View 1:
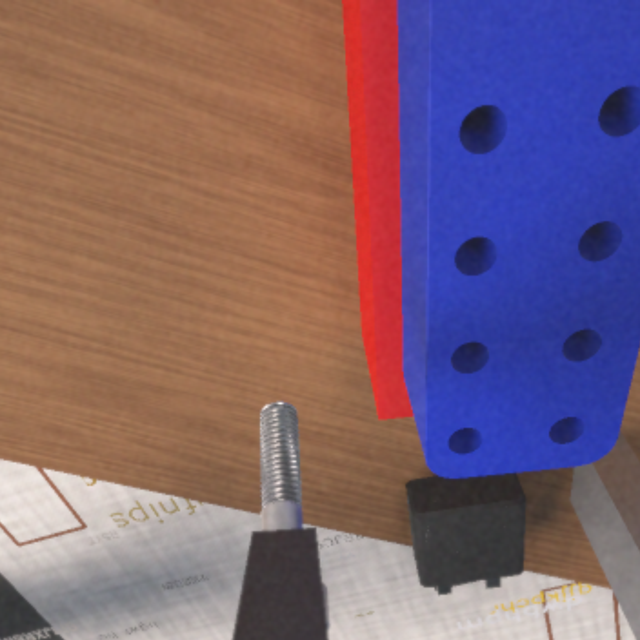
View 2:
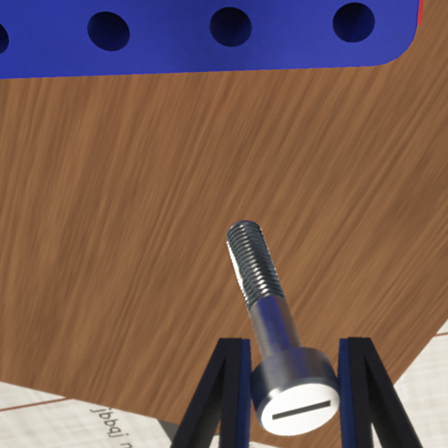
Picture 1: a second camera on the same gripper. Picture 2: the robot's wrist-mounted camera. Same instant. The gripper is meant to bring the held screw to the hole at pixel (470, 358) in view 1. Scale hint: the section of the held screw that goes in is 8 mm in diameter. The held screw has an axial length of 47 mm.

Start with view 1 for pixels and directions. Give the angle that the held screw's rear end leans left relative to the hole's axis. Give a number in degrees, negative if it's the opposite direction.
+3
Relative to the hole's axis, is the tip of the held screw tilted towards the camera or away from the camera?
Towards
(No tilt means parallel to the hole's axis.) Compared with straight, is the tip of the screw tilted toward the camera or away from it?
The tip is tilted 14° toward the camera.
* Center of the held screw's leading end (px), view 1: (278,412)
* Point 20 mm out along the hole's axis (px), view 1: (492,413)
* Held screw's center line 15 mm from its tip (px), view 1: (280,472)
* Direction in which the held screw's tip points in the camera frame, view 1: [-0.03, -0.81, 0.58]
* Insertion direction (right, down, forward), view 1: [-0.02, -0.64, 0.77]
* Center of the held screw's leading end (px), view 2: (243,233)
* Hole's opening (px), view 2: (230,27)
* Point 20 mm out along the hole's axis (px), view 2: (223,75)
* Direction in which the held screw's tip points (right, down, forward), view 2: [-0.26, -0.61, 0.75]
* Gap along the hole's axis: 12 mm
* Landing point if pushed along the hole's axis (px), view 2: (245,198)
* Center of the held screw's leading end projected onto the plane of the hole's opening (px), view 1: (278,378)
